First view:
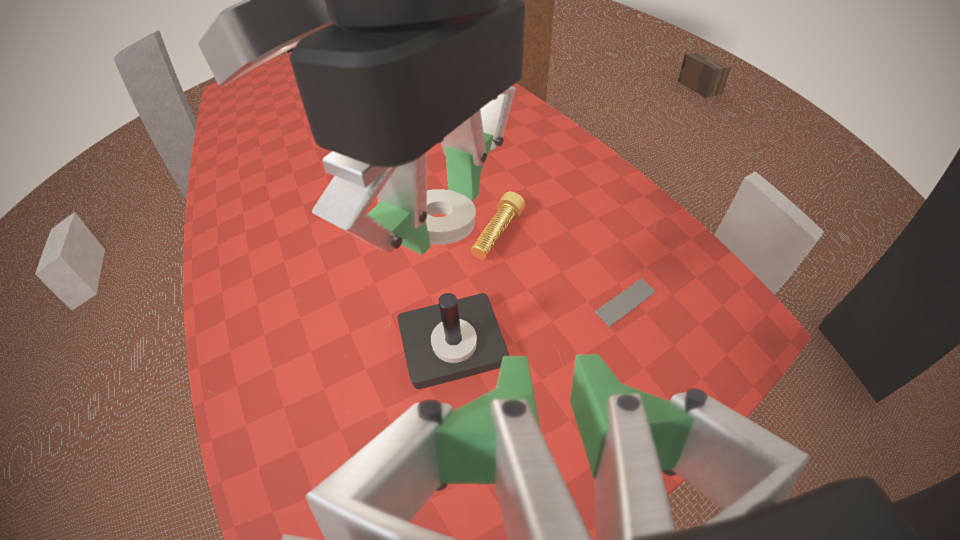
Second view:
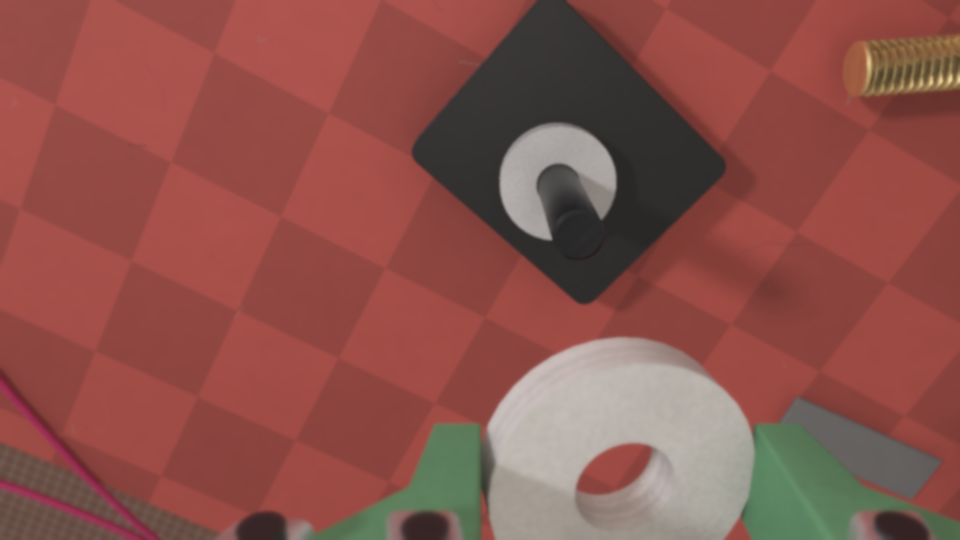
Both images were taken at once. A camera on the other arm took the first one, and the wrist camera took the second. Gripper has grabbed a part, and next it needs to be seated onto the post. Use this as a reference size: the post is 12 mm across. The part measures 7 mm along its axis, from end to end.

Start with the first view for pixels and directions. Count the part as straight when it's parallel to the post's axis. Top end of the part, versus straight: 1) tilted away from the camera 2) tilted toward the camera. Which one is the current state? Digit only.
1
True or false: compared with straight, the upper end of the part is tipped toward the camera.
False
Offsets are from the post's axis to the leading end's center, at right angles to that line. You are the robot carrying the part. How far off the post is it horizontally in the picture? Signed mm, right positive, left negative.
+1.2 mm
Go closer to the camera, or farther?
Farther.
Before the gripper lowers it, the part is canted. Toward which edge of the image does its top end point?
Right
